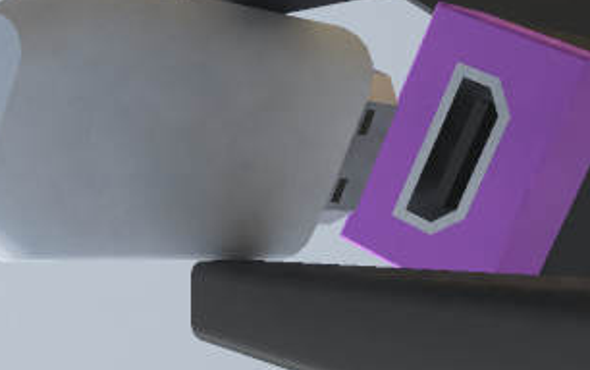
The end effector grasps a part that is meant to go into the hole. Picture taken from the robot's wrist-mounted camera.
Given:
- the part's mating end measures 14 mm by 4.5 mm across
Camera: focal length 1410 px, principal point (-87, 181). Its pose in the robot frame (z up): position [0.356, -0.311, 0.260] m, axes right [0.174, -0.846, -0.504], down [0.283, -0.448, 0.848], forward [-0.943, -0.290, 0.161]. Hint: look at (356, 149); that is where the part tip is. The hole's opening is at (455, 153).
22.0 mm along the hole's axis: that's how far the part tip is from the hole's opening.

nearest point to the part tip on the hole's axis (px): (333, 140)
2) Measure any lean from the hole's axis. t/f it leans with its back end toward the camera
true
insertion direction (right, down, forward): [0.75, 0.04, 0.66]
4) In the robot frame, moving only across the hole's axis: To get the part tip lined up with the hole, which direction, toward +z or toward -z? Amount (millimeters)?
0 mm
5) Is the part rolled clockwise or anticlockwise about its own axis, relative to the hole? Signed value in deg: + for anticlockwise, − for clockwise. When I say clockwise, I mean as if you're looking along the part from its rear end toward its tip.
1
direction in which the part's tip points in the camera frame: [0.72, 0.04, 0.69]
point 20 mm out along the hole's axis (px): (345, 142)
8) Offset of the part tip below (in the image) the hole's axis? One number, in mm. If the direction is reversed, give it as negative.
1
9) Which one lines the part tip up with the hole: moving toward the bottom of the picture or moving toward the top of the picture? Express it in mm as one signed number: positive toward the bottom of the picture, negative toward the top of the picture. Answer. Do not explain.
-1
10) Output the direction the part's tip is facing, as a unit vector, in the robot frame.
[-0.51, -0.83, -0.22]
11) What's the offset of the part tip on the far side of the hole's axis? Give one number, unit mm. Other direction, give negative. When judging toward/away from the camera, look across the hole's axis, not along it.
-2
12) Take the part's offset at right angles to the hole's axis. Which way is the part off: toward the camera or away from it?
Toward the camera, 2 mm.
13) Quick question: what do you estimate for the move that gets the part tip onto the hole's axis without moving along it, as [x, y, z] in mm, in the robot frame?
[-2.1, 1.1, 0.4]
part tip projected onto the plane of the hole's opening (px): (477, 161)
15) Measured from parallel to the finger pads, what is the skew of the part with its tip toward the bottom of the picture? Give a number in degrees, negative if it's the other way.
1
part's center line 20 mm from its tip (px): (224, 136)
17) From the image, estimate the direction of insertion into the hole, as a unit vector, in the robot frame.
[-0.49, -0.84, -0.24]
